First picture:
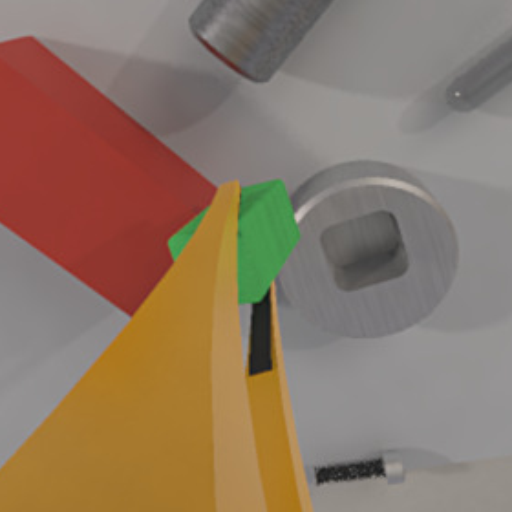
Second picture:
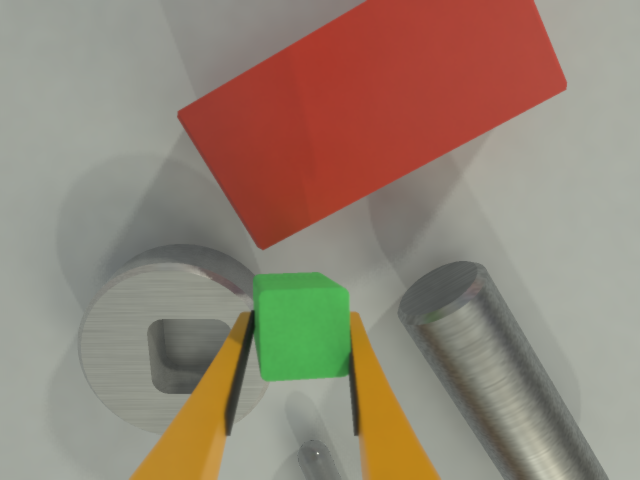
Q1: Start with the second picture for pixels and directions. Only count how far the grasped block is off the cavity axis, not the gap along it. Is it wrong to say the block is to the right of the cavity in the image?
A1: No
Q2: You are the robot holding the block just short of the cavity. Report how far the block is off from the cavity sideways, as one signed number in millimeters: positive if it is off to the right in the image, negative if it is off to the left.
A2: +23 mm
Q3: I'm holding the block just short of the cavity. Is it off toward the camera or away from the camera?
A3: It's off toward the camera.
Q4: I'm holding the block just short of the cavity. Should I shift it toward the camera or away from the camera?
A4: I should shift it away from the camera.
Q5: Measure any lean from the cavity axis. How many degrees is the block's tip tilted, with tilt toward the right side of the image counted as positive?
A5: -3.5°
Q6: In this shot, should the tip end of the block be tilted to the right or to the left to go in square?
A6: It should be tilted to the right.
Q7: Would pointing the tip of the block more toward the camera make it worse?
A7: No
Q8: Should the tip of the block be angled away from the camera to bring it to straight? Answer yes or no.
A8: no
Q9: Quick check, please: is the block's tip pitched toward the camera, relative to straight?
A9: No
